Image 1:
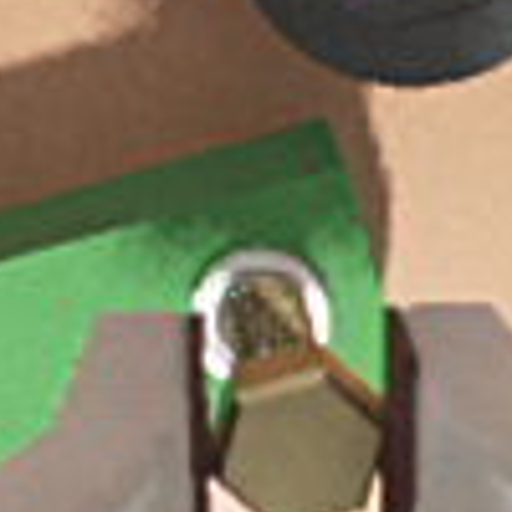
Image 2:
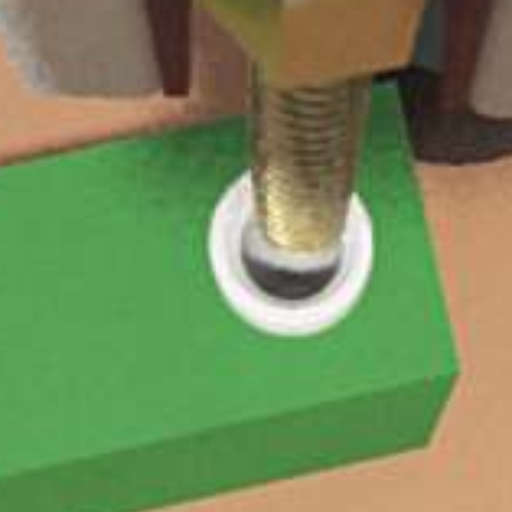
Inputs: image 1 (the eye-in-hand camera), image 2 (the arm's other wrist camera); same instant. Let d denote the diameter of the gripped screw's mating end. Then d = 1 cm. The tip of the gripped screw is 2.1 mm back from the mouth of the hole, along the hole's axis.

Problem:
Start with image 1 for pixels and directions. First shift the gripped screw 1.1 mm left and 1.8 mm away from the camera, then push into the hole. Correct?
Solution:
Not yet. Swing the gripped screw's back end 2.1 deg left, pivoting on its tip. Then make that move, and slide it straight in.
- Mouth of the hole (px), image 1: (259, 323)
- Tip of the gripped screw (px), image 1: (267, 314)
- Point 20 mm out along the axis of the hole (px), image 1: (266, 385)
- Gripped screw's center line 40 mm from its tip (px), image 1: (301, 454)
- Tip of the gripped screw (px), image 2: (300, 211)
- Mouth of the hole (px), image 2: (291, 240)
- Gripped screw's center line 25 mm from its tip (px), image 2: (312, 35)
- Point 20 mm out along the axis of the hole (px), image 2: (289, 118)
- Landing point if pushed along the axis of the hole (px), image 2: (300, 222)
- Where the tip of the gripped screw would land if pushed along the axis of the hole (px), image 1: (266, 308)
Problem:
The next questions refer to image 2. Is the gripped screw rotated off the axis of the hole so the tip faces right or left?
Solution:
Left
